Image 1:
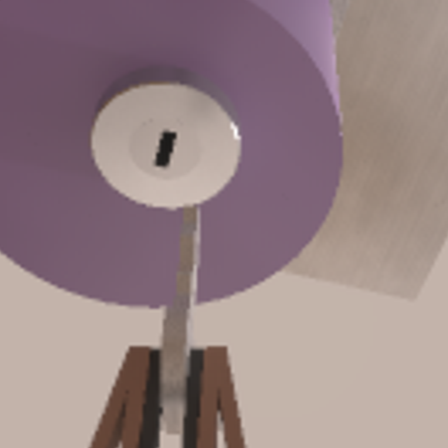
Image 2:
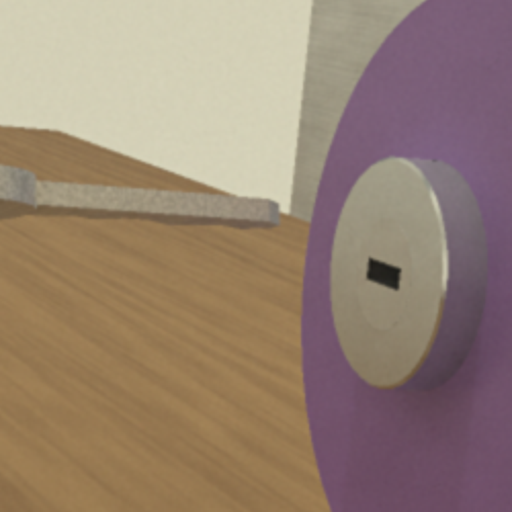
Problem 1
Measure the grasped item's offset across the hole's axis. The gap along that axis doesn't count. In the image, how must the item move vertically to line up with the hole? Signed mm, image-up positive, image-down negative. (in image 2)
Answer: -7 mm
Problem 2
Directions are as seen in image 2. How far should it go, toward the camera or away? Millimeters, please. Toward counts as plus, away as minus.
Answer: -1 mm
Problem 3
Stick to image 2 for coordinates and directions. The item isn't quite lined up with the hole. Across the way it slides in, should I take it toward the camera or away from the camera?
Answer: away
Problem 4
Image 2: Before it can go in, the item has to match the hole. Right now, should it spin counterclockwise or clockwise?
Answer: clockwise
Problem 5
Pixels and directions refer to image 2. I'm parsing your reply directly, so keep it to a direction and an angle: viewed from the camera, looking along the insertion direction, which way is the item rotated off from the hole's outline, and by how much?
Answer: counterclockwise 16°
